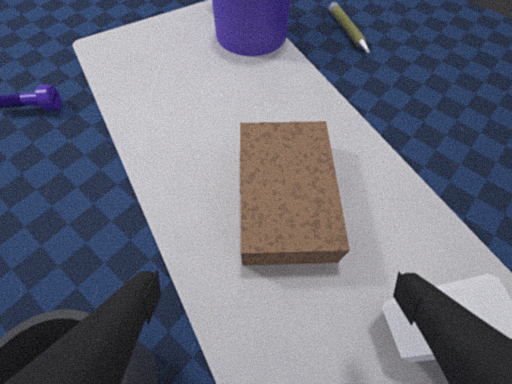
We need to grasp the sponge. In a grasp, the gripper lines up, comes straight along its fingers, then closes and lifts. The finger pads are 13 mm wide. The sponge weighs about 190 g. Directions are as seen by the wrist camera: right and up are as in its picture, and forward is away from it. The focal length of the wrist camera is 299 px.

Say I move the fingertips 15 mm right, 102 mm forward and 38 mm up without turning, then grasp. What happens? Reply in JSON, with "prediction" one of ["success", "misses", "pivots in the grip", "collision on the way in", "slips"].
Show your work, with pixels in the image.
Open fingertips: [223, 191] and [352, 192]
Their height above the table: 22 mm
Way in: clear.
The fingers overlap it by 21 mm from their tips.
Width at the pads: 71 mm
Once gripped, the pads press on it head-on.
Weight: about 190 g
Center of mass: [286, 189]
The pads can hold that.
Answer: {"prediction": "success"}

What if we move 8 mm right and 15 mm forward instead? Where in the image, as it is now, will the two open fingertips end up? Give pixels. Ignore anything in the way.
[188, 272] and [397, 273]
